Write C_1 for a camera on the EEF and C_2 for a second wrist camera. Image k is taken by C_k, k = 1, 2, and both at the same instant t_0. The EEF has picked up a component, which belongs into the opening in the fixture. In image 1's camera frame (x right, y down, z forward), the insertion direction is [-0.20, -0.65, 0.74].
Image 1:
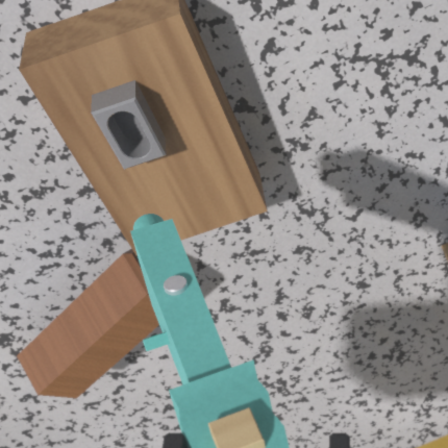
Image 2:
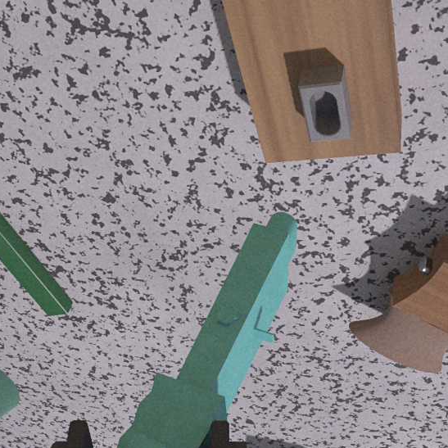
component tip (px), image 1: (152, 238)
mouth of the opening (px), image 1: (129, 135)
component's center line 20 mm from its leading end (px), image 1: (187, 329)
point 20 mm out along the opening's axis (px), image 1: (130, 207)
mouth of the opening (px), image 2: (324, 114)
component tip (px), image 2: (284, 231)
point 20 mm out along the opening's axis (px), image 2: (313, 182)
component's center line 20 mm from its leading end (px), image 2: (237, 325)
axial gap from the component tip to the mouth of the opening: 30.5 mm
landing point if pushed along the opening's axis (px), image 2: (305, 121)
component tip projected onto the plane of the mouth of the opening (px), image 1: (147, 123)
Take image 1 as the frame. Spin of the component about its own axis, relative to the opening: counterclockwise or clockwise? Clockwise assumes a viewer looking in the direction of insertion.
clockwise
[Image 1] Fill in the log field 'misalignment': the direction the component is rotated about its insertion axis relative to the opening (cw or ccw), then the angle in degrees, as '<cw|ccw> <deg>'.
cw 12.2
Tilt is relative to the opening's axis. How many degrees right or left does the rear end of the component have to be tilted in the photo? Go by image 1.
11.5° left.
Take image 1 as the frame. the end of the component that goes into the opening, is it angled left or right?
left
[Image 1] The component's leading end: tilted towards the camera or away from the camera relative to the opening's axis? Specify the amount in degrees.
4.6° away
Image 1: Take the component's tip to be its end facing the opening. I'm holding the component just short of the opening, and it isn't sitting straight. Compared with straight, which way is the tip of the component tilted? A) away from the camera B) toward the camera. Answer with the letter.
A
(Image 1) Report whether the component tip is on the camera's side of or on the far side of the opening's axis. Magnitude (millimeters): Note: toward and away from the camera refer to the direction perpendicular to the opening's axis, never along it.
2.7 mm to the camera's side
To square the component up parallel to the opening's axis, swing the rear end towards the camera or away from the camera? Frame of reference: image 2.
towards
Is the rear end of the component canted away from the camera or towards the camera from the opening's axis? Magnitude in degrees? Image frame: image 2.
3.5° away
